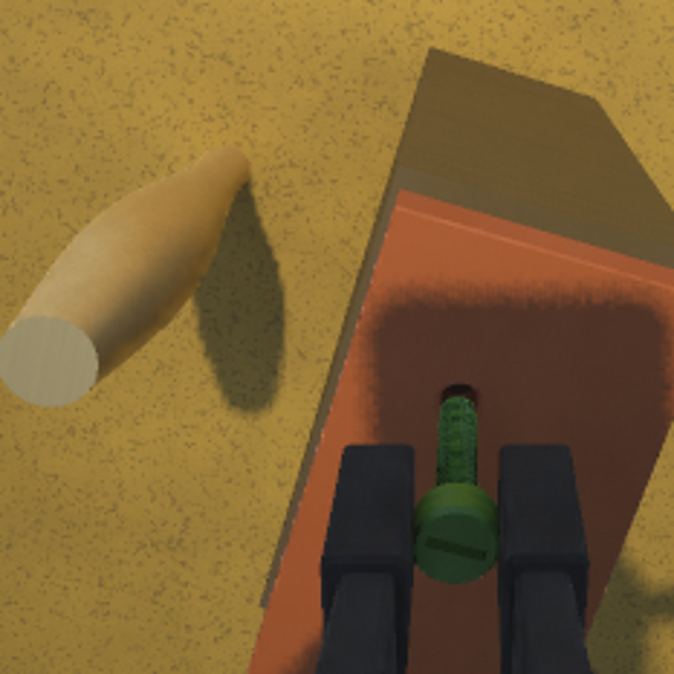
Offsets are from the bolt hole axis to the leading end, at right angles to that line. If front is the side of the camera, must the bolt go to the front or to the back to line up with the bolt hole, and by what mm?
To the back, 3.8 mm.
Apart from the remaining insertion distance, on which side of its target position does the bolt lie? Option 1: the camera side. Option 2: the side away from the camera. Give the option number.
1
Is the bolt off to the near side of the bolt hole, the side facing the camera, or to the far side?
near
